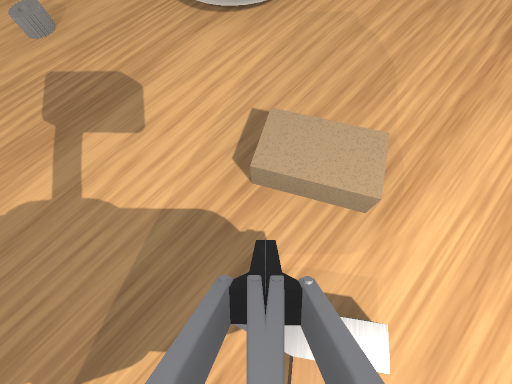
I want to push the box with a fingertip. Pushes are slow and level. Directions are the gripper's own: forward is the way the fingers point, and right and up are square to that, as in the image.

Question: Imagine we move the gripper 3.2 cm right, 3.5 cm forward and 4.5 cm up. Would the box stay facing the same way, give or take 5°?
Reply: Yes
